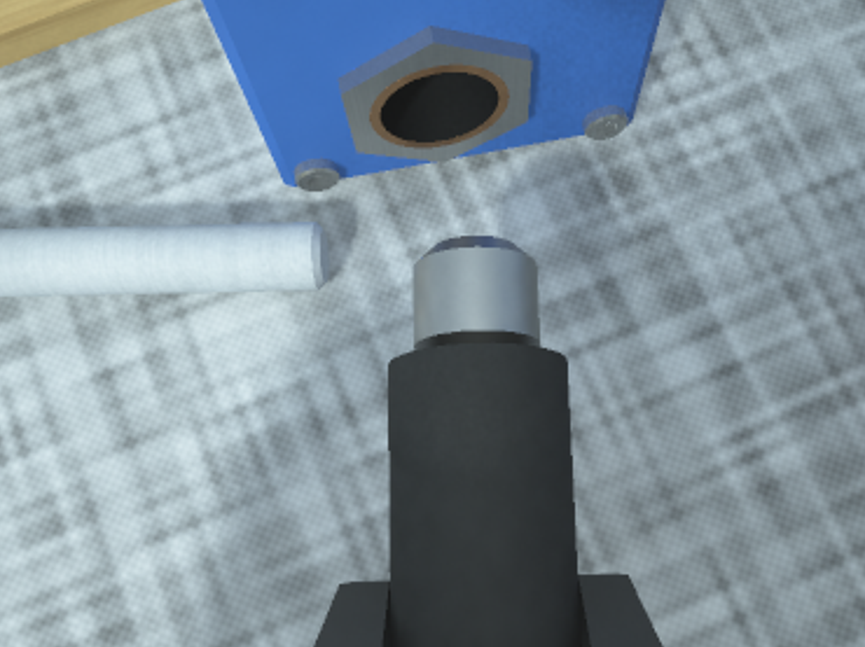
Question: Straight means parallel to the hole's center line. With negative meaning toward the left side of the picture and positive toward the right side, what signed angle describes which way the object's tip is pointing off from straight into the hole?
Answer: +10°
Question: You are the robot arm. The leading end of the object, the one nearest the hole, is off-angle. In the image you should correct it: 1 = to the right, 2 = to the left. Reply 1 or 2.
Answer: 2
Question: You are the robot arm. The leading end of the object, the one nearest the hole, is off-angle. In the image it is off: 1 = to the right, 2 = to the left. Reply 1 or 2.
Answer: 1
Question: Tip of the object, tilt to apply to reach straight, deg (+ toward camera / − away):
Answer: -3°
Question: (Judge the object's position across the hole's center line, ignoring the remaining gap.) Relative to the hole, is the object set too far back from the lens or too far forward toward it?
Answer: Too far forward toward the lens, 3 mm.
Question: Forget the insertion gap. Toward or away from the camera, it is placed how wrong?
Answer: Too much toward the camera
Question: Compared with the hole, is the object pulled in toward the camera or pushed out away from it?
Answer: Pulled in
